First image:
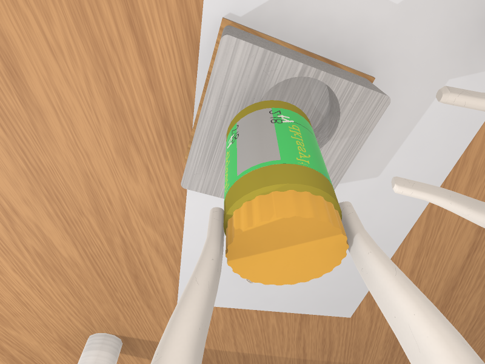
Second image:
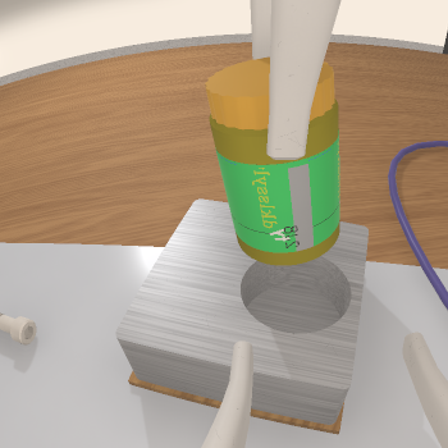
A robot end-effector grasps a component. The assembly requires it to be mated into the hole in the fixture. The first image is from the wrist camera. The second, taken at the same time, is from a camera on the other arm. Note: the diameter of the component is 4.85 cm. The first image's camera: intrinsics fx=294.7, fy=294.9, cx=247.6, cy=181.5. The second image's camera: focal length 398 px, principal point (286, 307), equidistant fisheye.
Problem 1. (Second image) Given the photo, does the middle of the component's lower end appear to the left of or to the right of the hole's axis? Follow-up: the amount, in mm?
Left, 5.9 mm
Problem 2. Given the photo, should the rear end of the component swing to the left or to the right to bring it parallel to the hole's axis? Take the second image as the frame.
Right
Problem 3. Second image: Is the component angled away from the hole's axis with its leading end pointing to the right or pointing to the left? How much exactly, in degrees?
Right, 8°
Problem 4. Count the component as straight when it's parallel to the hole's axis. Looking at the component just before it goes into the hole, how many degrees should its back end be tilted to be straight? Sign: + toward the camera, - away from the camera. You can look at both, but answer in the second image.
-2°
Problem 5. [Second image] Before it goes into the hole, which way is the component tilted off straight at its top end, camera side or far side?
Camera side
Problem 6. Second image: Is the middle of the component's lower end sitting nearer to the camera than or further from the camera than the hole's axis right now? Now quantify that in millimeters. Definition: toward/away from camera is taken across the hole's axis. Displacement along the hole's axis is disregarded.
Further, 18.2 mm
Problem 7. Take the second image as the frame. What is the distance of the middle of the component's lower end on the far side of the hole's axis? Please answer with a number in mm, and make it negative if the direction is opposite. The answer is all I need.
18.2
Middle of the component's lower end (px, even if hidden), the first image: (269, 137)
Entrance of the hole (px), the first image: (297, 120)
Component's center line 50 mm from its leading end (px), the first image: (278, 202)
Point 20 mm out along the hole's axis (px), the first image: (303, 134)
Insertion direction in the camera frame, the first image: [-0.03, -0.57, 0.82]
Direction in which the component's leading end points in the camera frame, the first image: [-0.03, -0.69, 0.73]
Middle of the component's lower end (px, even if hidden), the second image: (288, 231)
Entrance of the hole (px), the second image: (296, 288)
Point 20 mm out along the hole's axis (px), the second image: (299, 257)
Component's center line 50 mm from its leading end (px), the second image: (276, 137)
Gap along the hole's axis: 18.9 mm
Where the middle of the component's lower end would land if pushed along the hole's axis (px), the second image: (286, 260)
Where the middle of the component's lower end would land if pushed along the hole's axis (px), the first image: (266, 123)
